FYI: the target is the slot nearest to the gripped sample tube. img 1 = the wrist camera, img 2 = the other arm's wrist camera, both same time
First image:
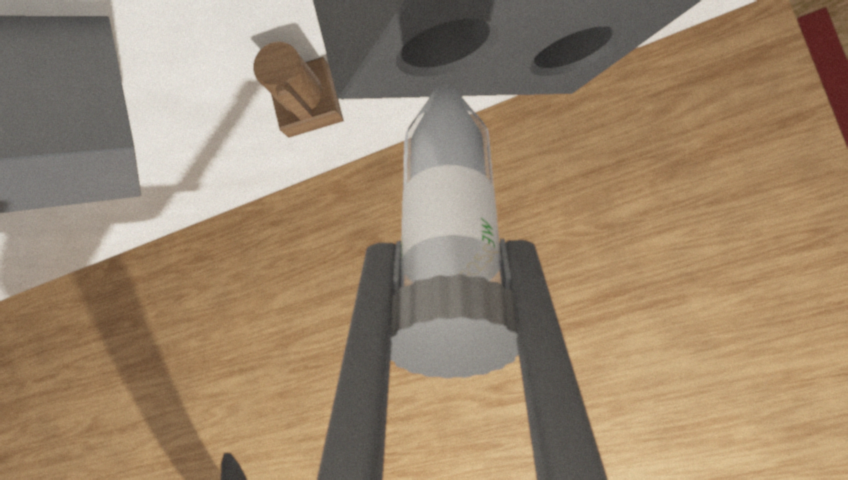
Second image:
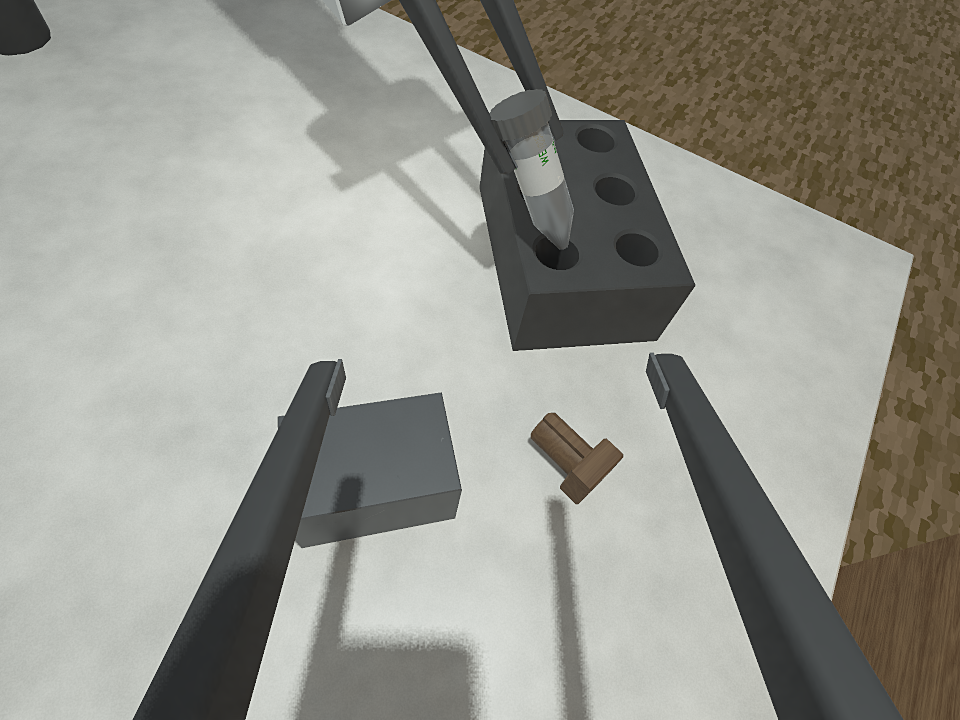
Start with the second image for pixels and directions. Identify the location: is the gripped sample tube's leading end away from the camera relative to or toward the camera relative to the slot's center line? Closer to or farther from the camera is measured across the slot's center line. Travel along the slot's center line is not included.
toward
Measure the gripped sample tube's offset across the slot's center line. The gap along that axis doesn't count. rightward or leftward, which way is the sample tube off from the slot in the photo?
rightward
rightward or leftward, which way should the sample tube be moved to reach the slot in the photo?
leftward
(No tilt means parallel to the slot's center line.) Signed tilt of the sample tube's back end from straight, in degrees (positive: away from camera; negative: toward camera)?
+5°
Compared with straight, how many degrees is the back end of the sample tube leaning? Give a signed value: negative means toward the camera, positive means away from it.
+5°
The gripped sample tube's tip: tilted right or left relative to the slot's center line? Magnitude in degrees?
right, 30°
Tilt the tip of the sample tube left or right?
Left
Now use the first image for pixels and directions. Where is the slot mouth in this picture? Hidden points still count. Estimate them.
(447, 49)
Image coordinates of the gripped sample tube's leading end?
(445, 90)
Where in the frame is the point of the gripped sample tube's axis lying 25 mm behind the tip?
(447, 151)
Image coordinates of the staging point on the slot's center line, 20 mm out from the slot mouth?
(466, 114)
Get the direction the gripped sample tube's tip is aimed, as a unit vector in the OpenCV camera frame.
[-0.01, -0.81, 0.59]
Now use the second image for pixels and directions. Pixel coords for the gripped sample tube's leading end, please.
(563, 246)
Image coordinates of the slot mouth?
(557, 250)
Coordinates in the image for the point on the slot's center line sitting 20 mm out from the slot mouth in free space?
(566, 225)
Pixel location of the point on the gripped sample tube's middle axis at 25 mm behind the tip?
(551, 209)
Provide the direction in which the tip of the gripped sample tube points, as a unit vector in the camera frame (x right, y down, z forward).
[0.36, 0.66, 0.65]
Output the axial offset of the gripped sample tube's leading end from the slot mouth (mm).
10 mm
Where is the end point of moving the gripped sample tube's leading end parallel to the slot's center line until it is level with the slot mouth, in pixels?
(559, 258)
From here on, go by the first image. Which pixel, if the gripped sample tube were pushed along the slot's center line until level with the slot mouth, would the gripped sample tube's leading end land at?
(436, 60)
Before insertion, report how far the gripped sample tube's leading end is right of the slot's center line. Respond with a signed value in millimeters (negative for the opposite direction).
-4
